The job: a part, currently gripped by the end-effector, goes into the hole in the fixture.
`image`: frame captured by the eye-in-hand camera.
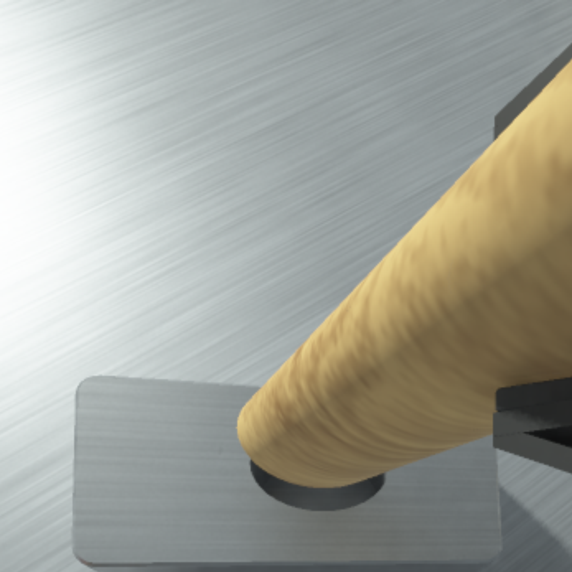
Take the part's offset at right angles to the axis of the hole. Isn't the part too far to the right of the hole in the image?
No
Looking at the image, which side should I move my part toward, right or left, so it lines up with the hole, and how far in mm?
Right, 1.3 mm
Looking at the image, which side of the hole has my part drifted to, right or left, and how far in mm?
Left, 1.3 mm
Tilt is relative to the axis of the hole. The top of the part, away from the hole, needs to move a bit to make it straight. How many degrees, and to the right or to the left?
16° to the left
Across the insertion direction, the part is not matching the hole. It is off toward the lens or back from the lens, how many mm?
Toward the lens, 2.4 mm.
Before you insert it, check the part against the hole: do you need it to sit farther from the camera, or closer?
Farther
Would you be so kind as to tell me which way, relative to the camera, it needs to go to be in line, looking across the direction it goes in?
Away from the camera
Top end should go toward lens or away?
away
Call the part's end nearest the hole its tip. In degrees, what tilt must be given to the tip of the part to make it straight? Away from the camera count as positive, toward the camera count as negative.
-9°
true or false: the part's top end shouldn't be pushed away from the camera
false
